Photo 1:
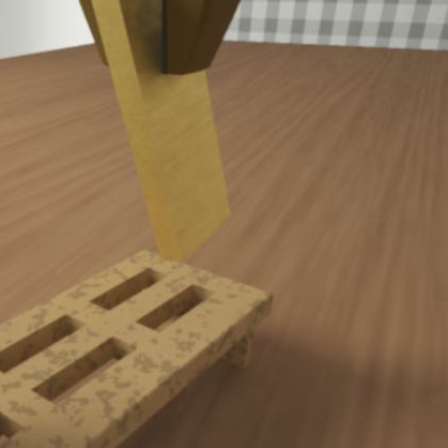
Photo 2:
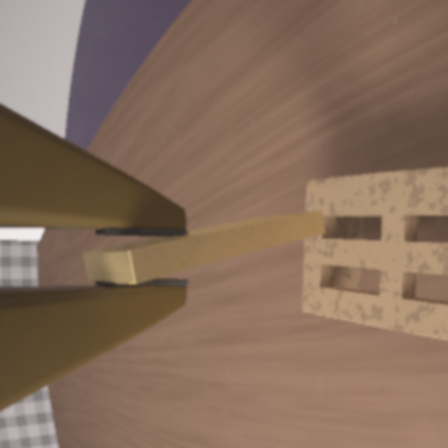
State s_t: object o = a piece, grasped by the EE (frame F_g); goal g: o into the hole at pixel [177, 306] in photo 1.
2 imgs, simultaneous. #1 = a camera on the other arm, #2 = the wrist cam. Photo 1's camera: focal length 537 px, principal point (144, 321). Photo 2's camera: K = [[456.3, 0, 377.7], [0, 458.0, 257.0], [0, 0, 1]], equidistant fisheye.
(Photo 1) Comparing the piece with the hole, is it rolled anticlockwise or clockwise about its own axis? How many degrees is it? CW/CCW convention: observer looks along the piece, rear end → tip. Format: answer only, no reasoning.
anticlockwise, 3°
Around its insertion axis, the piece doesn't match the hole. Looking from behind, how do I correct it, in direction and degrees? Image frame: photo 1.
Clockwise by 3°
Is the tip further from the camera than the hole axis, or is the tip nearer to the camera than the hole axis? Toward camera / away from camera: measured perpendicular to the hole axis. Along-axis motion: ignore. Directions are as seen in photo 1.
further
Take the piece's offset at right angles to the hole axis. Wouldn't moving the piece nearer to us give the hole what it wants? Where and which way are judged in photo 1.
Yes
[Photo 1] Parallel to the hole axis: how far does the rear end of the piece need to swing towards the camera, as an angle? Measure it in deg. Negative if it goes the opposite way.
-3
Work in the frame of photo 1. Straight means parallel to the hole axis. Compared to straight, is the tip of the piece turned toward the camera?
No
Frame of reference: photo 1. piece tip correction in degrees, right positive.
-15
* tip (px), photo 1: (197, 237)
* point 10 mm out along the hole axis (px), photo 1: (178, 271)
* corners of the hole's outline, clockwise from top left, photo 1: (134, 321), (192, 283), (216, 292), (159, 332)
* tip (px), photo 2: (291, 224)
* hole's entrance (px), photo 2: (350, 227)
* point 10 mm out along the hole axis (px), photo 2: (325, 225)
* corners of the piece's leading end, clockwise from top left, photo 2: (261, 216), (322, 210), (325, 233), (264, 237)
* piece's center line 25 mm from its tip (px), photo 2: (225, 238)
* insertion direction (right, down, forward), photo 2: [0.66, 0.00, 0.76]
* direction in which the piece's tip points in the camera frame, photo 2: [0.51, -0.19, 0.84]
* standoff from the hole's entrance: 16.4 mm
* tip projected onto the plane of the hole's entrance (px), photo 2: (333, 227)
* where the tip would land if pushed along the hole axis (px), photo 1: (193, 295)
